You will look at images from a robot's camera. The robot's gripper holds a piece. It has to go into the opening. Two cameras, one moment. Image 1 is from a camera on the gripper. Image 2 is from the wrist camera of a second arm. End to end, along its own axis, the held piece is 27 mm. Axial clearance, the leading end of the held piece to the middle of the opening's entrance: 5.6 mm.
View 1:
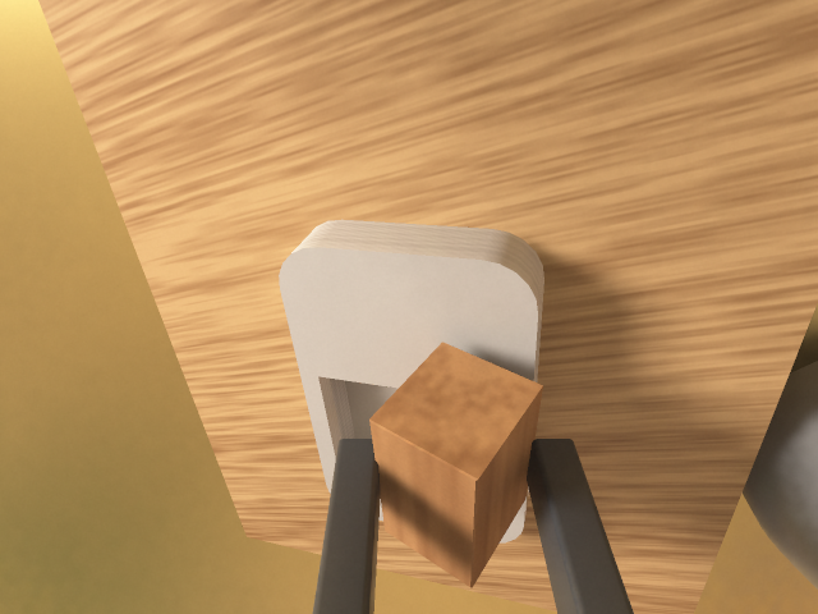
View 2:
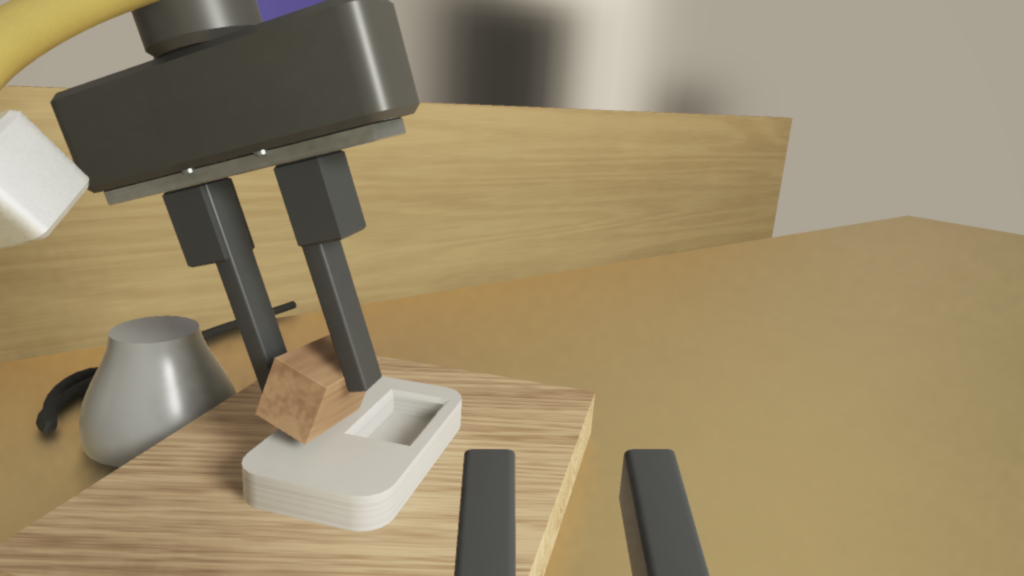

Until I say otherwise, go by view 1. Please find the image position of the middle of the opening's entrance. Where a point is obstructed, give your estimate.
(379, 446)
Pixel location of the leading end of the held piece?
(487, 423)
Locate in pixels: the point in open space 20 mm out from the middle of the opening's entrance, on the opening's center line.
(353, 505)
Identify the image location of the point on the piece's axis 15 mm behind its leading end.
(453, 469)
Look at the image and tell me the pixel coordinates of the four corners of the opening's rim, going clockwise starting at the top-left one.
(326, 383), (417, 396), (426, 502), (347, 486)
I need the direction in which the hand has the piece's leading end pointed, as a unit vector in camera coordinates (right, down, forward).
[0.58, -0.54, 0.61]
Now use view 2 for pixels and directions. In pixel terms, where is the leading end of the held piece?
(310, 411)
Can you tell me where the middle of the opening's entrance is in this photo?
(400, 415)
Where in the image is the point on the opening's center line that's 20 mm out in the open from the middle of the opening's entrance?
(400, 372)
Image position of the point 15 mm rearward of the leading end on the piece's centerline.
(321, 381)
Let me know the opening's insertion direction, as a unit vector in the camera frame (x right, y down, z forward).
[-0.06, 0.96, 0.28]
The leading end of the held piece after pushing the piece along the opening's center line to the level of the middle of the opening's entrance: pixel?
(310, 424)
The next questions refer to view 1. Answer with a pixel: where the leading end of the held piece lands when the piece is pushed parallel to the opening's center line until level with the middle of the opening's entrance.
(491, 407)
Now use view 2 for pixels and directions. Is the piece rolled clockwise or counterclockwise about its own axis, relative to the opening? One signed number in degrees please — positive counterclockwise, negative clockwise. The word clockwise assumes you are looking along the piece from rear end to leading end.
-4
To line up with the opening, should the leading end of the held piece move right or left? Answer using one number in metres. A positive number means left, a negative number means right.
-0.0373
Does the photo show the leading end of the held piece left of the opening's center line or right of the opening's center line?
left
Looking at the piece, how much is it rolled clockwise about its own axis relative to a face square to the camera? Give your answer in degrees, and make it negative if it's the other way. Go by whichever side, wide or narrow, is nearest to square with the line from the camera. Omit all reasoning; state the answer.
24
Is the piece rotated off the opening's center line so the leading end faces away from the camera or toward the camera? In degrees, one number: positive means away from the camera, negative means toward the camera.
6
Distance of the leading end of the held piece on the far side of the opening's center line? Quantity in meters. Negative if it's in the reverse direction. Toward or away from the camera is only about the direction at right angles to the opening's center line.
-0.0046
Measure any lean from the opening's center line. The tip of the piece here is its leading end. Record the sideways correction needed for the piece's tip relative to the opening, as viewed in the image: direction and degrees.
Right, 19°
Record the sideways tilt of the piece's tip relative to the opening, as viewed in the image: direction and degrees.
Left, 19°
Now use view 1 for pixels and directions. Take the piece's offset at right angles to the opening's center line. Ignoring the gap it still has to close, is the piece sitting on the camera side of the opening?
Yes
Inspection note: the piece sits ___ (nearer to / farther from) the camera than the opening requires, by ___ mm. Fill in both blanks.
Nearer to, 28.9 mm
